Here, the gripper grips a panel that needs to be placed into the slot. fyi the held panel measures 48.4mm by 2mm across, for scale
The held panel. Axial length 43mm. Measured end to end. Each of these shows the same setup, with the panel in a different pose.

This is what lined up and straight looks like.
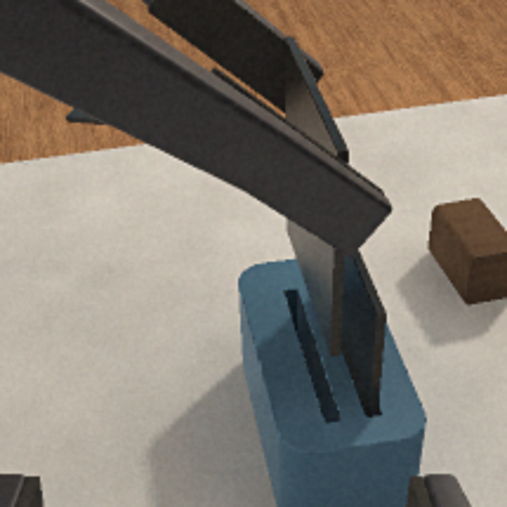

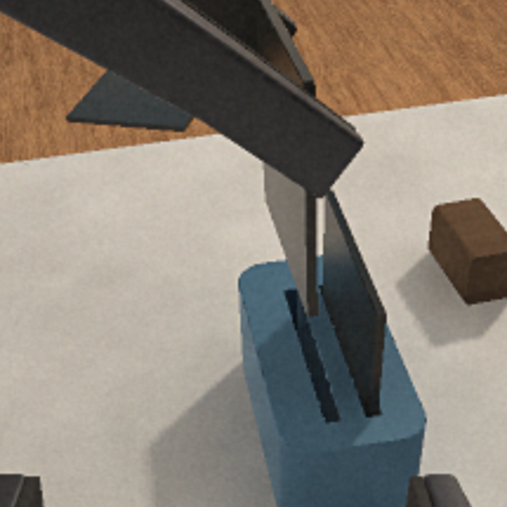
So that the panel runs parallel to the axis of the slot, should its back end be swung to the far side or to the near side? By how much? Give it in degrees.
near side, 3 degrees

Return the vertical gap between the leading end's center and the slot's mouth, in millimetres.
27.8 mm
